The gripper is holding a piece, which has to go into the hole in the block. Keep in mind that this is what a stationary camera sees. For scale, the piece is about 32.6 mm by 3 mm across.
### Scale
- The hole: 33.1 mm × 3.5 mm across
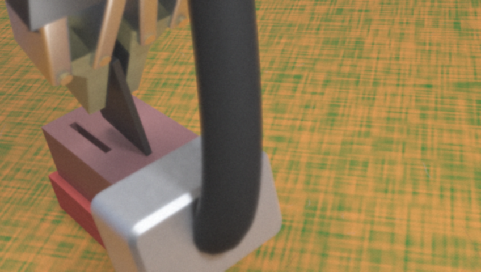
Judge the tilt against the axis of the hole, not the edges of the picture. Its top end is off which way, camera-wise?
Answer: Toward the camera.
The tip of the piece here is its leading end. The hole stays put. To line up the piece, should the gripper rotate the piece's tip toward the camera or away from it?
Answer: Rotate the tip 16° toward the camera.
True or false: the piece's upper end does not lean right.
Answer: true
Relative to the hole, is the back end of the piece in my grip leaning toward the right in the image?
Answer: No
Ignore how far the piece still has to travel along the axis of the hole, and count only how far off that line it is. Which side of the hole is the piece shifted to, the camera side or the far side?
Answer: The camera side, 13 mm.
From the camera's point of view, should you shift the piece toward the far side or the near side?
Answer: The far side
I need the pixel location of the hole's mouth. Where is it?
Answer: x=89, y=135
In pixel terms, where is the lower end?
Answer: x=127, y=134
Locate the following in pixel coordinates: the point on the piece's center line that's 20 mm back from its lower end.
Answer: x=115, y=107
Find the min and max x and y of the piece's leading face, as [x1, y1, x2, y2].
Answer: [102, 113, 152, 157]
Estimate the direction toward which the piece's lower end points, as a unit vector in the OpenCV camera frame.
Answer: [0.08, 0.58, 0.81]
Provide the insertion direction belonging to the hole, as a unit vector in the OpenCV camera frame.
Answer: [0.10, 0.79, 0.61]
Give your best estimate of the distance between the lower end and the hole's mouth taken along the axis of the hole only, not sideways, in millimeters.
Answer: 4
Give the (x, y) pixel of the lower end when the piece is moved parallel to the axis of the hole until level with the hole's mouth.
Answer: x=128, y=141
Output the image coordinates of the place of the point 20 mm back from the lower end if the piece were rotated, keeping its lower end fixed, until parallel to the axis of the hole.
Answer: x=117, y=97
